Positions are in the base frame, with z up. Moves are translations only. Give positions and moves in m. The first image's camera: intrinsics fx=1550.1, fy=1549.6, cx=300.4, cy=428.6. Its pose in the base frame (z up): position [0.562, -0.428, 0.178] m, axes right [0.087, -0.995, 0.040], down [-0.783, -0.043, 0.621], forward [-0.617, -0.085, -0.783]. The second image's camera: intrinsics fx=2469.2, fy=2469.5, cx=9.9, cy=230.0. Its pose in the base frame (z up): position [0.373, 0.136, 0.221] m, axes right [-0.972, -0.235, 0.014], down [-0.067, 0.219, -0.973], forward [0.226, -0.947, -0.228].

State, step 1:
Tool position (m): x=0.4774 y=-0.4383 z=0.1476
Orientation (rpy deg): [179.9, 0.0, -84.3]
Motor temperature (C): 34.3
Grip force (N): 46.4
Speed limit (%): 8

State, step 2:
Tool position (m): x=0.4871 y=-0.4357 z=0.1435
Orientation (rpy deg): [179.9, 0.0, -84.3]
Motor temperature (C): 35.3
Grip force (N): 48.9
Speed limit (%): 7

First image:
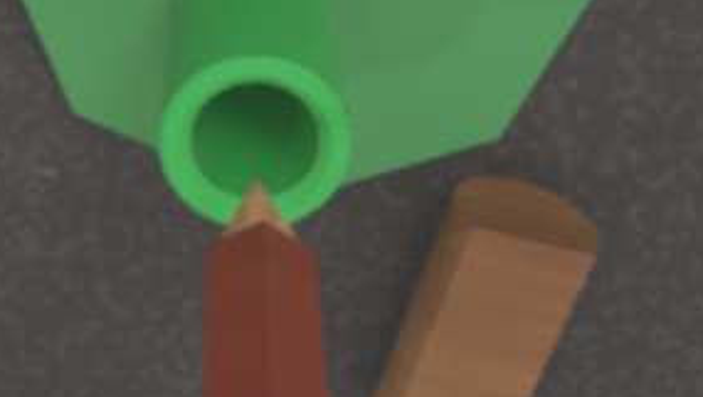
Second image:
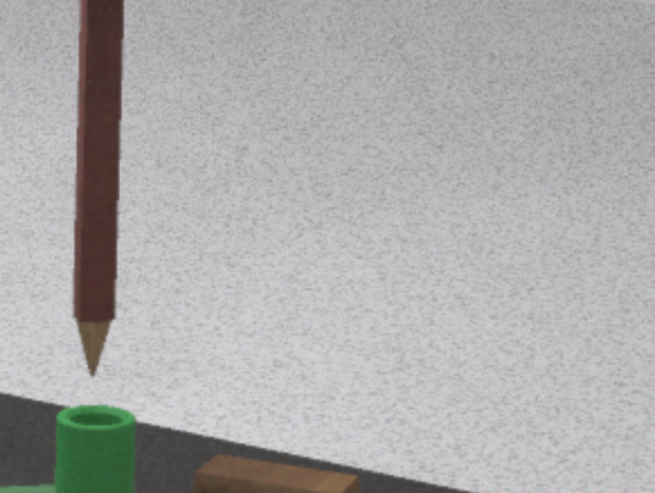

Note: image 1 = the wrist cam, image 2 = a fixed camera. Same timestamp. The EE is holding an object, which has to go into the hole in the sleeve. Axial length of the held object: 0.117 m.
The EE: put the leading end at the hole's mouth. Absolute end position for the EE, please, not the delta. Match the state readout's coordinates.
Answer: x=0.4859 y=-0.4358 z=0.1333
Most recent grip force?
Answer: 48.9 N
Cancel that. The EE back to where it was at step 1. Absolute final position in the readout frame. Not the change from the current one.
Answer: x=0.4774 y=-0.4383 z=0.1476
